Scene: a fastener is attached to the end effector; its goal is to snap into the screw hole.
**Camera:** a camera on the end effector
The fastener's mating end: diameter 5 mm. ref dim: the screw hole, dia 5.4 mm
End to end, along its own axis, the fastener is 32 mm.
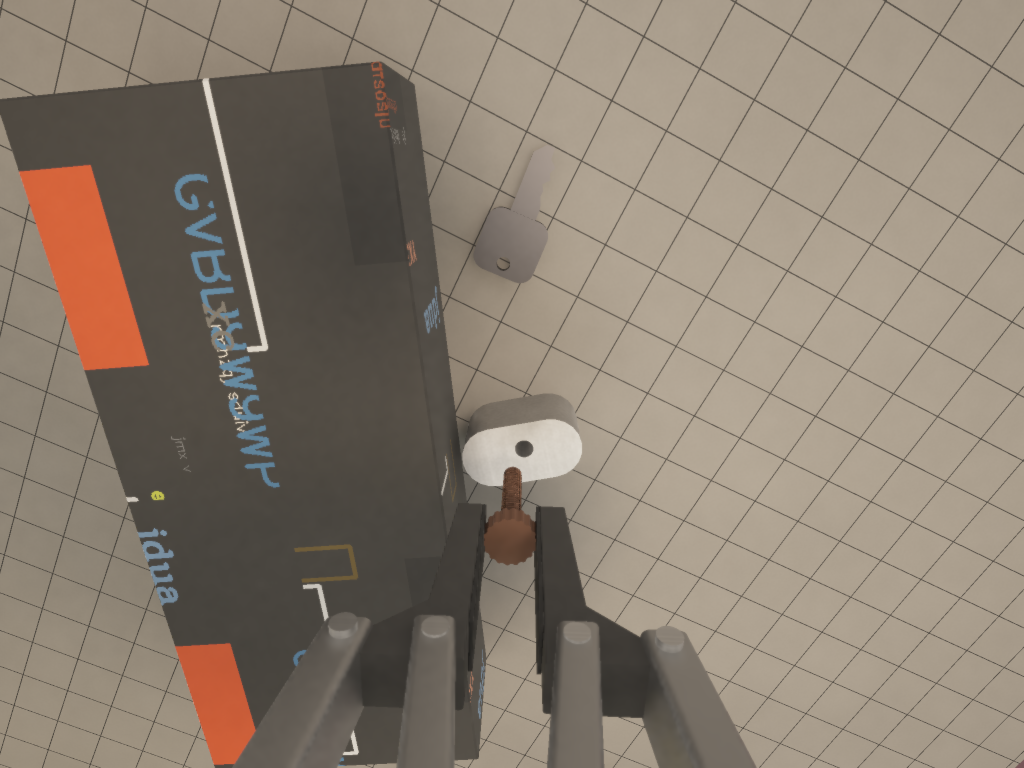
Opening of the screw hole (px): [524, 448]
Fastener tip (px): [512, 474]
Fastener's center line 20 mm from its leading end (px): [511, 513]
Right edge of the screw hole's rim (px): [533, 449]
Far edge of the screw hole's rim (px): [523, 457]
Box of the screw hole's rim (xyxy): [514, 440, 533, 457]
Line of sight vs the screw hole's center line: 25 deg
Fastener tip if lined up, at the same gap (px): [524, 473]
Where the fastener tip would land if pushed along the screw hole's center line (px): [513, 449]
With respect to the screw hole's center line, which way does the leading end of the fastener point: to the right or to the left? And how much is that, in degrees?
0 deg
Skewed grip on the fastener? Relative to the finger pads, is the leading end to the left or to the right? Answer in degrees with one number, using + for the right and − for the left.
0
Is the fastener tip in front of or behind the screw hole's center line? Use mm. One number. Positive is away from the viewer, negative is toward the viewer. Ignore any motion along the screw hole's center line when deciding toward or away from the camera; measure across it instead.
0
